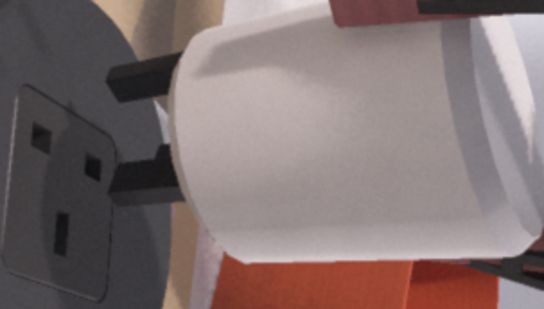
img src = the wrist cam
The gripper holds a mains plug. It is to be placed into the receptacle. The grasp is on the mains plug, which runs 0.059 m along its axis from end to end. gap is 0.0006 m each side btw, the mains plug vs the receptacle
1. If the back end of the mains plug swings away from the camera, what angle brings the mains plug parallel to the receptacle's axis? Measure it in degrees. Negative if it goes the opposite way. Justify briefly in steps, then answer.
If it were straight, the mains plug would be seen about 66° from end-on
It's seen about 62° from end-on
Its back end leans 66 - 62 = 4° towards the camera, so its tip points away from the camera
So: 4

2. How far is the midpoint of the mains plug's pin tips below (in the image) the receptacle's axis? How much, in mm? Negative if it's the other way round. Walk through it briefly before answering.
Tip at (125, 157), receptacle at (64, 197)
Gap along the axis ≈ 12.1 mm
Pushed straight in, it lands at (69, 160)
Its miss has a component of 37.3 px up in the image
Scale that way ≈ 4.82 px/mm
Offset = 37.3 / 4.82 = 7.7 mm
So: -7.7

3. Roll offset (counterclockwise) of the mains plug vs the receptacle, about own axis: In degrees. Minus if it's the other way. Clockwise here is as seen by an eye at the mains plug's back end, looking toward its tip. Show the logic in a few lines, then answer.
Across its tip, its midline runs from (92, 106) to (157, 205)
Matched to the receptacle, that would run from (86, 138) to (161, 175)
So it's rolled about 29° clockwise
So: -29

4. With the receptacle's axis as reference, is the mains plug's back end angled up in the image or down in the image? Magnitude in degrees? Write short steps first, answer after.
Tip at (125, 157)
50 mm back along its center line: (435, 117)
If it were straight, that would be at (444, 143)
The difference has a component of 25.6 px up in the image
At about 6.54 px/mm, that's 25.6 / 6.54 = 3.9 mm
Its back end leans asin(3.9 / 50) = 4° that way, so its tip points down in the image
So: up, 4°

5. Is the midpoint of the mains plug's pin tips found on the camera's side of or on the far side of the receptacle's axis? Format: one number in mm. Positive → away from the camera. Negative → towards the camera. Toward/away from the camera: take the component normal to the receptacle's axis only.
2.8

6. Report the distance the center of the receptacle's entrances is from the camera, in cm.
17.8 cm

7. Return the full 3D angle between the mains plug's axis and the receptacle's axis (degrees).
6°
